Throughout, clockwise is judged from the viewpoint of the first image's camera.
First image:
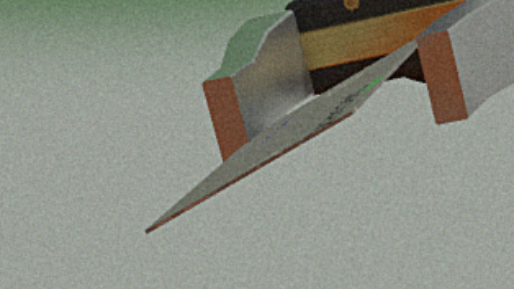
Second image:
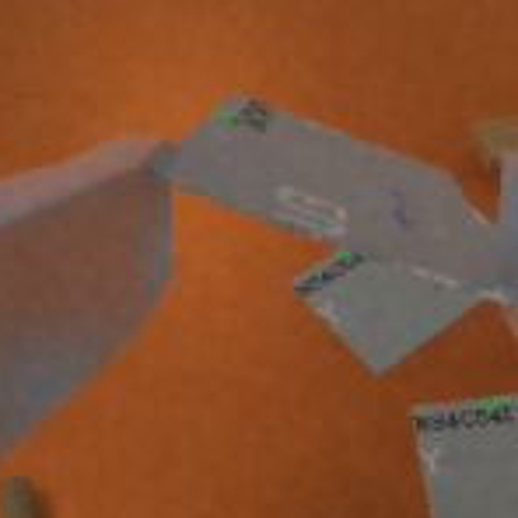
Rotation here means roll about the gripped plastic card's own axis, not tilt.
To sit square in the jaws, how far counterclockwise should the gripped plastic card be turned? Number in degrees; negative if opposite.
-18.4
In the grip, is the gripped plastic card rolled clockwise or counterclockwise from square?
counterclockwise
